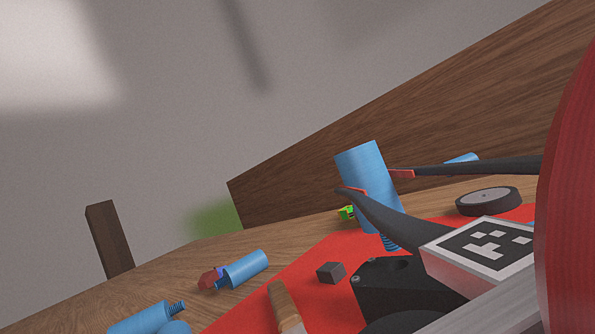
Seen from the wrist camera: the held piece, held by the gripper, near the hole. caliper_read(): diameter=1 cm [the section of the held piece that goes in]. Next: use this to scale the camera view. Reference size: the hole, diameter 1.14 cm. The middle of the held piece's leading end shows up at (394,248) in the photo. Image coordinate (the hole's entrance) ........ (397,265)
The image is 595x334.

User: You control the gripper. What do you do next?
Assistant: Move the held piece 1.8 mm to the left and 3.7 mm nearer to the camera. Then guide it straight in.
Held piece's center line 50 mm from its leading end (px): (359,164)
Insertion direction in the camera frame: [0.37, 0.93, -0.05]
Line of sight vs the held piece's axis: 68 degrees
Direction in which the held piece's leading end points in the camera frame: [0.37, 0.93, -0.05]
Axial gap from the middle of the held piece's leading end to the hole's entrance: 7.5 mm
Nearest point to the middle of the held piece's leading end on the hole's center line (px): (392,251)
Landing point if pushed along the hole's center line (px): (399,261)
